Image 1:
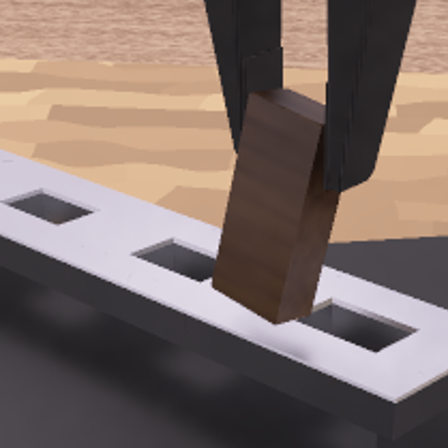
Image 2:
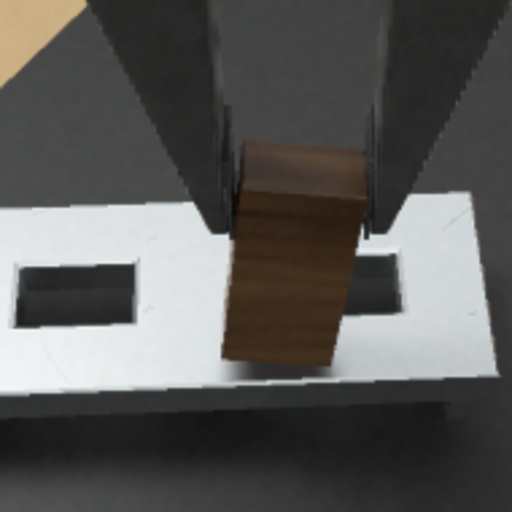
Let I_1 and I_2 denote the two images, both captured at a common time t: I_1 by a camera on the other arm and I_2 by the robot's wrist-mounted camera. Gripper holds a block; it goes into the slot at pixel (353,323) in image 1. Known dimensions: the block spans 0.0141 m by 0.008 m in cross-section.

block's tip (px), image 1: (259, 301)
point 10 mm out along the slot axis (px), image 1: (358, 265)
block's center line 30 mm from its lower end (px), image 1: (302, 114)
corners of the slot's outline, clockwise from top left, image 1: (293, 317), (333, 299), (413, 330), (374, 350)
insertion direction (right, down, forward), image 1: [0.00, 0.86, 0.51]
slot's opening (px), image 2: (341, 282)
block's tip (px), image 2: (276, 339)
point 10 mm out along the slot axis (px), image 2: (343, 239)
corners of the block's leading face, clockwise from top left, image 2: (222, 312), (329, 319), (330, 368), (220, 360)
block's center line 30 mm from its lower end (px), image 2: (303, 175)
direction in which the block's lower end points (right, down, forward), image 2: [-0.12, 0.65, 0.75]
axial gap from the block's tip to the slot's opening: 4.5 mm
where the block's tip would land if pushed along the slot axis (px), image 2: (276, 357)
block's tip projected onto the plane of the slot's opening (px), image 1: (258, 328)
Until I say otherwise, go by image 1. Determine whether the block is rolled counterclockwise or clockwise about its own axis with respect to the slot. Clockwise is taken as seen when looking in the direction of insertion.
clockwise
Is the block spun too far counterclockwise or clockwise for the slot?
Clockwise
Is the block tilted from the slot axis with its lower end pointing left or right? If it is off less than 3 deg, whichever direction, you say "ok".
left
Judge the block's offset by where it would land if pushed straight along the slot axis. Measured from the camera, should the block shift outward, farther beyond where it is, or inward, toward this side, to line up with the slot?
Outward
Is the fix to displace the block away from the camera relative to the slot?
Yes
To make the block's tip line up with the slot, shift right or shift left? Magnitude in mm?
right, 14.7 mm
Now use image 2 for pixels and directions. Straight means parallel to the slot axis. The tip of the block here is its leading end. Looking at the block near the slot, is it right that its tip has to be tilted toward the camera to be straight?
No
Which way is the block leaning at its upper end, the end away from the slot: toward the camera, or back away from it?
Back away from it
